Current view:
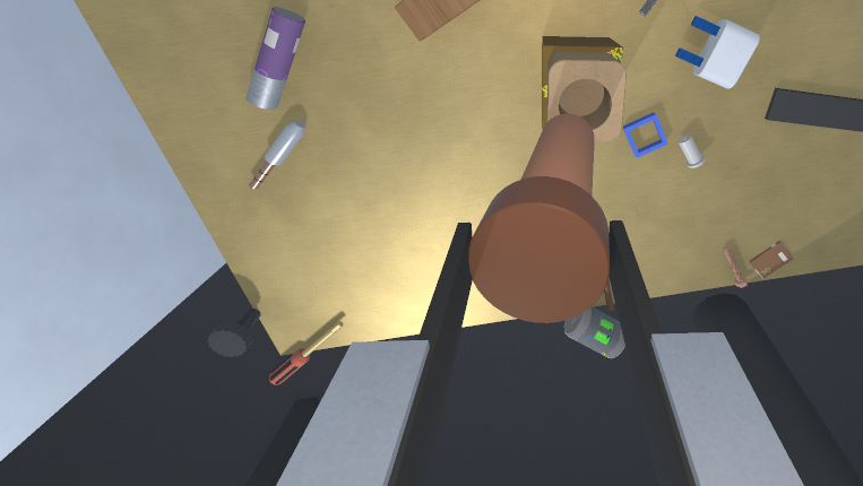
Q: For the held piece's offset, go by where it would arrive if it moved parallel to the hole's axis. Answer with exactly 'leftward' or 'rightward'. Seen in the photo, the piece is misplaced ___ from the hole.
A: leftward

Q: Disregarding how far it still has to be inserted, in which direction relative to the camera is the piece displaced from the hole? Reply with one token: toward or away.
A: away

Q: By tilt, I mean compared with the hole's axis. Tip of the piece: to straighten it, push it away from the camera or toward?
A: Toward

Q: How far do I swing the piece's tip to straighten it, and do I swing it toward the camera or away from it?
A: 3°, toward the camera

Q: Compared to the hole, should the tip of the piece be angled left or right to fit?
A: Left.
